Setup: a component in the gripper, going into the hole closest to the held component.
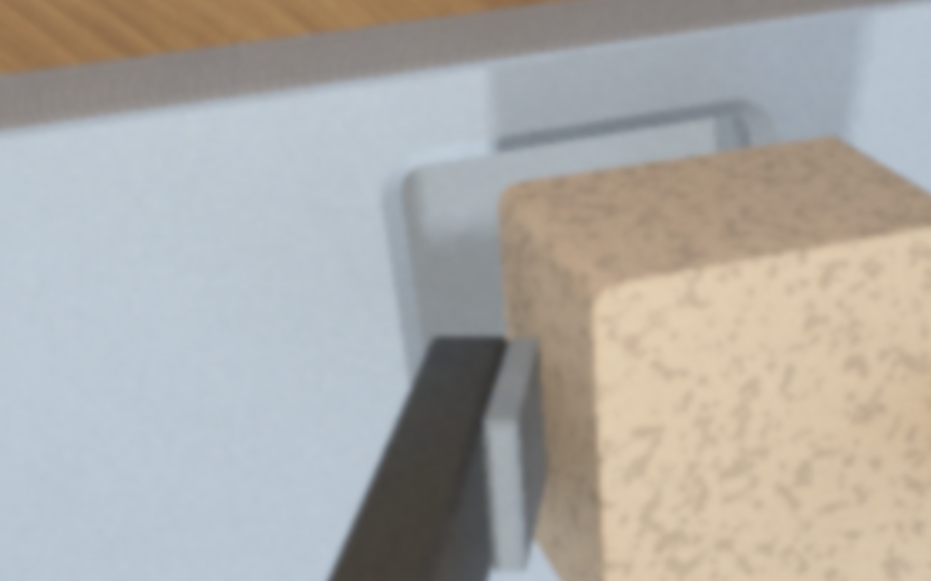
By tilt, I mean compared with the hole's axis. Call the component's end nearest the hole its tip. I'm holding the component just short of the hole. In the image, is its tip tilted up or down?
Up

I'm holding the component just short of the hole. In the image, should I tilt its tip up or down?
Down

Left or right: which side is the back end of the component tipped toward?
Right

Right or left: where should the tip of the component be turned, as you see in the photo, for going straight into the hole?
right

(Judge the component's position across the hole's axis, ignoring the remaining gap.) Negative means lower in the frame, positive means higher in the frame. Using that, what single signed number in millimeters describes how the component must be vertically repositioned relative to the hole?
-1.4 mm

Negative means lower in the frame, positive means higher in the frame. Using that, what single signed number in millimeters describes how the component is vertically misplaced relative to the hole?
+1.4 mm

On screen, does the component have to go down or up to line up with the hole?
Down

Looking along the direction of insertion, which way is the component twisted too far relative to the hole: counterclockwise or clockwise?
clockwise

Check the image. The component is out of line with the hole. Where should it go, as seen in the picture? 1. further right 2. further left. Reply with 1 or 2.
2
